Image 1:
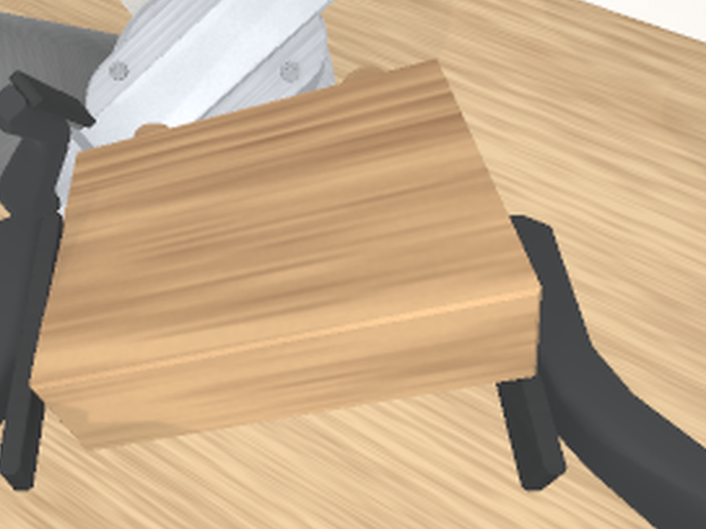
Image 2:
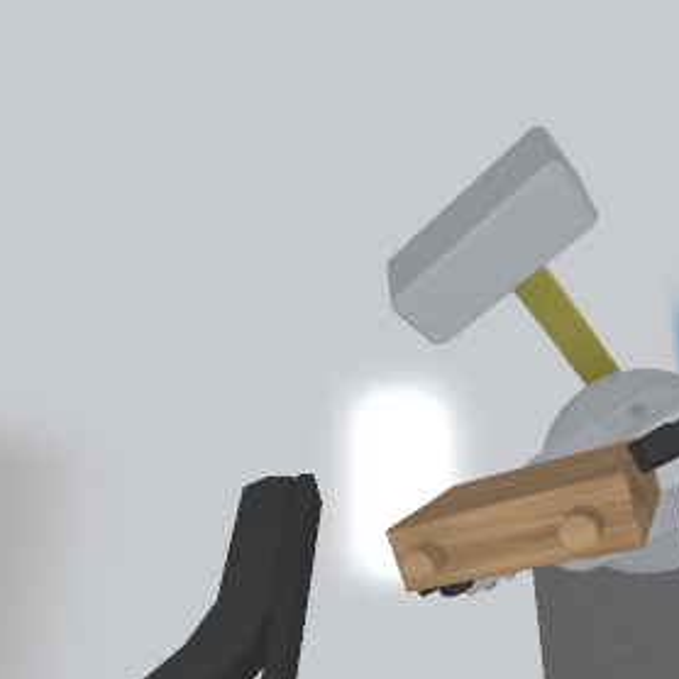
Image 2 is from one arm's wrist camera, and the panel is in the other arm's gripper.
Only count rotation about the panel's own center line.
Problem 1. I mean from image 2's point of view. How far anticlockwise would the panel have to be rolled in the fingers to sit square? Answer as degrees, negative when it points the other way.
17
